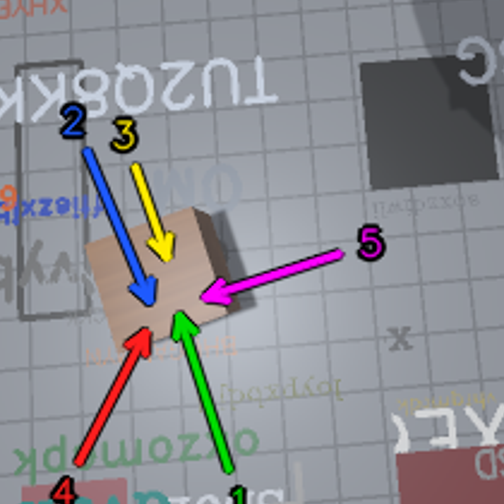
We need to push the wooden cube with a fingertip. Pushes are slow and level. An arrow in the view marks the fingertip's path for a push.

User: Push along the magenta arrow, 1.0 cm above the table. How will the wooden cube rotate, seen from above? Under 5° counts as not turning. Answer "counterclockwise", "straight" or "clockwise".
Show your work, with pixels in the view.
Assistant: The push goes from (339, 254) to (206, 297).
In the view, it goes mostly left.
The center of mass is at (167, 279).
The push's line passes below the center of mass.
Pushing left, below the center of mass, turns it clockwise.
Answer: clockwise
